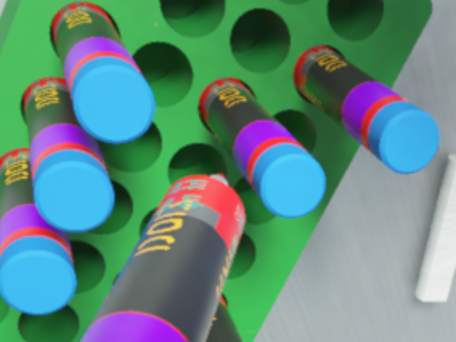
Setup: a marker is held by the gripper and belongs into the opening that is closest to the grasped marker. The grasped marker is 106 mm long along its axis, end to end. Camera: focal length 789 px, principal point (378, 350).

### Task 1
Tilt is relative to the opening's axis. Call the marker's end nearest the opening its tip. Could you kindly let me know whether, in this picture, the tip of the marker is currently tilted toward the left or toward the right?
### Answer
The tip is tilted toward the right.

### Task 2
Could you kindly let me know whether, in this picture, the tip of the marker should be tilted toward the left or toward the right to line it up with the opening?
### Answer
The tip should be tilted toward the left.

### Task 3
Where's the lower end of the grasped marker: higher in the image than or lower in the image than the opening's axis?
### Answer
lower

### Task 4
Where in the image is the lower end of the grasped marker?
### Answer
(220, 177)

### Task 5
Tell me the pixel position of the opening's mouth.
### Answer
(160, 75)

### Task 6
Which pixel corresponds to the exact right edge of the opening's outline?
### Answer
(192, 71)

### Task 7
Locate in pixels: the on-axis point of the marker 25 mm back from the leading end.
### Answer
(200, 222)

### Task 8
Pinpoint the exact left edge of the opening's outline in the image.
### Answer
(128, 78)

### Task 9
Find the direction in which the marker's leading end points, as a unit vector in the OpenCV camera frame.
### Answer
[0.00, -0.55, 0.83]

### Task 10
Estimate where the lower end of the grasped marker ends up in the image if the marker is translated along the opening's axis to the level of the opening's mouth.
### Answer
(162, 87)

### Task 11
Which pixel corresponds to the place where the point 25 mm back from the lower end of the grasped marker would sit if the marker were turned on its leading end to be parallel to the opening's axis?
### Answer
(246, 218)

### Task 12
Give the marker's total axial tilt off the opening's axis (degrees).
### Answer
22.1
